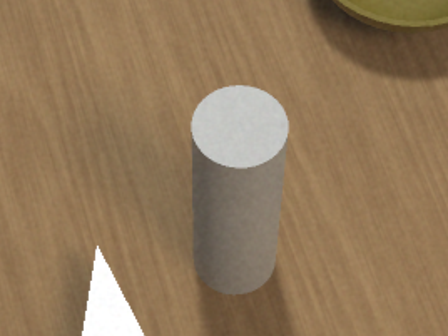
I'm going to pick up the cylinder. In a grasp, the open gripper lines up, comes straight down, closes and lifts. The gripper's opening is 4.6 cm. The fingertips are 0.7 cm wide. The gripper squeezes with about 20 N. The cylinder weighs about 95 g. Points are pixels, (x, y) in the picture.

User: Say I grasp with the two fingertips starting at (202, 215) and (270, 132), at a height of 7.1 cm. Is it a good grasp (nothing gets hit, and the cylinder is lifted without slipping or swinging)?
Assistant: Yes.
